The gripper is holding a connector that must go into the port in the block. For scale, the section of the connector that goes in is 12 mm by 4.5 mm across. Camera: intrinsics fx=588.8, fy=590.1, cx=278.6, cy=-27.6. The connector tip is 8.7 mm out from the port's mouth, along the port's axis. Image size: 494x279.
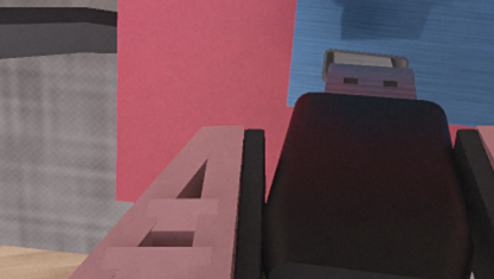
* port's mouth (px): (364, 70)
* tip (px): (370, 79)
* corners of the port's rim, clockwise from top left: (327, 51), (406, 59), (401, 88), (323, 80)
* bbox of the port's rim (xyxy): [323, 51, 406, 88]
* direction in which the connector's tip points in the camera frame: [0.17, -0.26, 0.95]
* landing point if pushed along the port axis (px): (366, 54)
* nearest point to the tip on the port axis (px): (368, 95)
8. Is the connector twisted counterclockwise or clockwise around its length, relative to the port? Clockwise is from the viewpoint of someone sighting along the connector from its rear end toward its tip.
counterclockwise
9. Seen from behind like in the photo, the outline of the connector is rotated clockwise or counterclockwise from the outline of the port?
counterclockwise
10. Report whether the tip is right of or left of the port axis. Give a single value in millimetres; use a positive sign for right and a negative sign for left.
0.6
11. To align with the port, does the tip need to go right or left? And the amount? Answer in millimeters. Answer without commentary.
left, 0.6 mm
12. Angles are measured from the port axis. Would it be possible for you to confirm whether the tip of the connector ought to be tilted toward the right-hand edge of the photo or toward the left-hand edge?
It ought to be tilted toward the left-hand edge.
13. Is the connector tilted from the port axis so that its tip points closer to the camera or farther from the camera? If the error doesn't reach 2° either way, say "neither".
neither
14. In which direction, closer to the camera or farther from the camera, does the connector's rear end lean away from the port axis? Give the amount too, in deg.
closer, 1.3°
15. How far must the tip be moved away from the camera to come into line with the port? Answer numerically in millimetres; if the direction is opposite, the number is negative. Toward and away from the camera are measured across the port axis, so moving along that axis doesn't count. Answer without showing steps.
2.6
